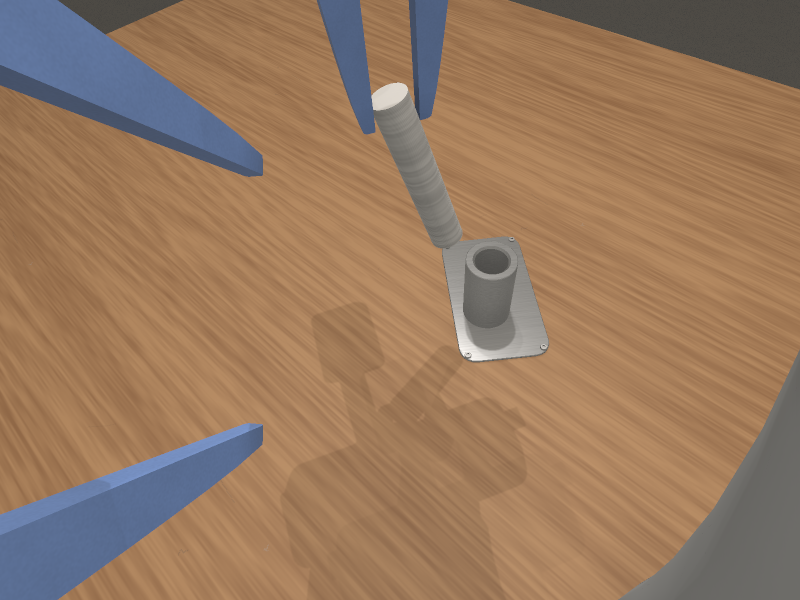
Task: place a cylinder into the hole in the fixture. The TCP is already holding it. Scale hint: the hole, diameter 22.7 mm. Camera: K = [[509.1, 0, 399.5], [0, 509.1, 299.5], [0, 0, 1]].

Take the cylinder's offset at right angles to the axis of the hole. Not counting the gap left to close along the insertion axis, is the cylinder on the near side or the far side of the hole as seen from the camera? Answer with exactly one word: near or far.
near
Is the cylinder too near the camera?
Yes
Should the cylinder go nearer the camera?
No
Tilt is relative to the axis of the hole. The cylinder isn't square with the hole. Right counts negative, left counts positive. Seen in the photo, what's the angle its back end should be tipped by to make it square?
-16°
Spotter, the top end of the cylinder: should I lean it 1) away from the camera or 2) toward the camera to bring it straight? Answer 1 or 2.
1
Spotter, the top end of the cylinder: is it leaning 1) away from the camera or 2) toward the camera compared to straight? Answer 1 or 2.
2
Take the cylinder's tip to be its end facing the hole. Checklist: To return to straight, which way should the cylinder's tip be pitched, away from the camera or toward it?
The tip should be pitched 3° toward the camera.
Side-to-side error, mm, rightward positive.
-29 mm
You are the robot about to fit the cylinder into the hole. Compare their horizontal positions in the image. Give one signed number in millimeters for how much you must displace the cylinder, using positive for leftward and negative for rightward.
-29 mm
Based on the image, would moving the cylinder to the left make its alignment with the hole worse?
Yes
